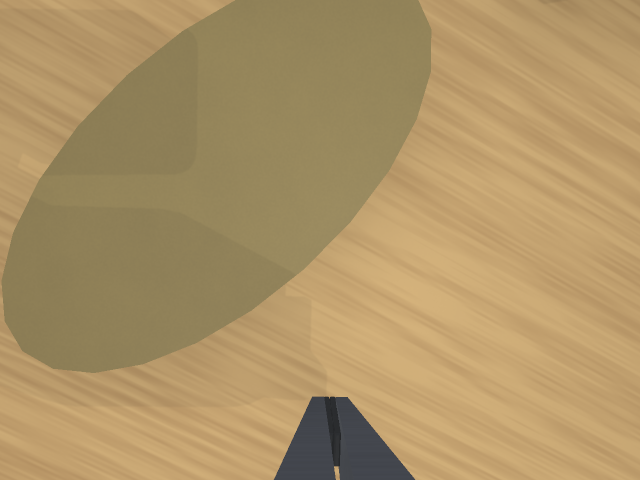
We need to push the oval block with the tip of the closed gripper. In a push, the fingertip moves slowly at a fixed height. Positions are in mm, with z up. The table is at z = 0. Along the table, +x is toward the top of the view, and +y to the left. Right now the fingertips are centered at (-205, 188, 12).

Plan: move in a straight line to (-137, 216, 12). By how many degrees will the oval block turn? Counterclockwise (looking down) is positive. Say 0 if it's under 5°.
0
